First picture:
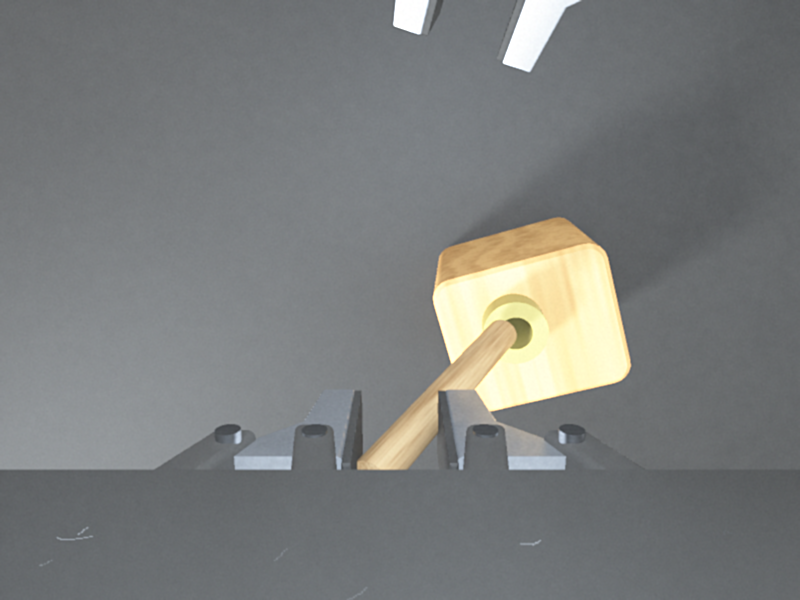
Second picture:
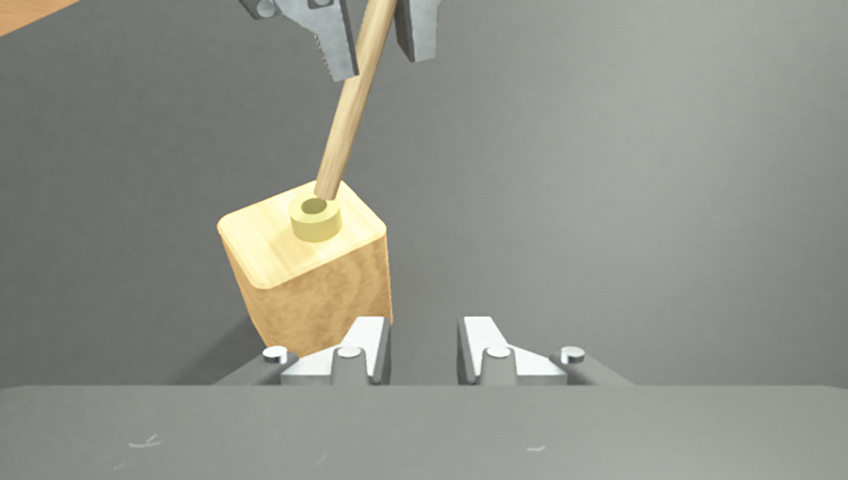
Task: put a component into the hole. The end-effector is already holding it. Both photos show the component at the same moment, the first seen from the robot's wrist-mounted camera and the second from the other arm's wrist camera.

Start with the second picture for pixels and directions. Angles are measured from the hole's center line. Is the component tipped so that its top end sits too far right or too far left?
right
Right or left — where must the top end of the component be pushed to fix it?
It must be pushed to the left.
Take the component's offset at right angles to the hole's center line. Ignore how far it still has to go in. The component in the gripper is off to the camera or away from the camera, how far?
To the camera, 1.4 mm.
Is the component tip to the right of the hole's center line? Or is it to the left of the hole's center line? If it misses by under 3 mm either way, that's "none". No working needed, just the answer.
Right
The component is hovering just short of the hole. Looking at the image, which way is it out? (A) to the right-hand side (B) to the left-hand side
A
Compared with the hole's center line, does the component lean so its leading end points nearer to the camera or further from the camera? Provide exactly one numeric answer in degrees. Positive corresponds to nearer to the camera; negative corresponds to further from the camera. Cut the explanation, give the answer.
10
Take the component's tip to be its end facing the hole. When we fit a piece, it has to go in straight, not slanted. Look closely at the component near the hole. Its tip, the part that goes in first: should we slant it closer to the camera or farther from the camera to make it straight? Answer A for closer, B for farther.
B
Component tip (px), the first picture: (502, 333)
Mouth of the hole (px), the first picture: (515, 333)
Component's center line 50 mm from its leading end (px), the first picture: (419, 425)
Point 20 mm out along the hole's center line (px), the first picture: (522, 358)
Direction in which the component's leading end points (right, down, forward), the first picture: [0.49, -0.36, 0.79]
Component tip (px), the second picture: (324, 194)
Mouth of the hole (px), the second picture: (313, 205)
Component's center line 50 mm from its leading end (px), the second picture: (366, 58)
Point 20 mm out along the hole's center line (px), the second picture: (305, 160)
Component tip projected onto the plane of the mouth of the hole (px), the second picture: (326, 206)
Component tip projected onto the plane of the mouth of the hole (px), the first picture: (500, 327)
